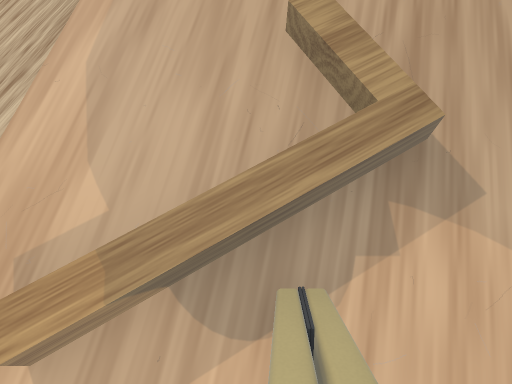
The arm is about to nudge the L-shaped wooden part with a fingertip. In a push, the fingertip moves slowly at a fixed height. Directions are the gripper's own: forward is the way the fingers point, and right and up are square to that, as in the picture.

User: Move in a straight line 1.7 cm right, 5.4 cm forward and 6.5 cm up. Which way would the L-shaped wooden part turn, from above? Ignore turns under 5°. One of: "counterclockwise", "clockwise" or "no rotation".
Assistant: counterclockwise

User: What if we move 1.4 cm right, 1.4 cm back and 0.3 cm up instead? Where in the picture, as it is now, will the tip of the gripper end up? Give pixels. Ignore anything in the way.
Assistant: (355, 323)

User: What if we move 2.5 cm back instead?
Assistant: (312, 362)

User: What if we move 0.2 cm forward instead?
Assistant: (299, 304)

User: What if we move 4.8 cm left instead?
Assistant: (149, 308)
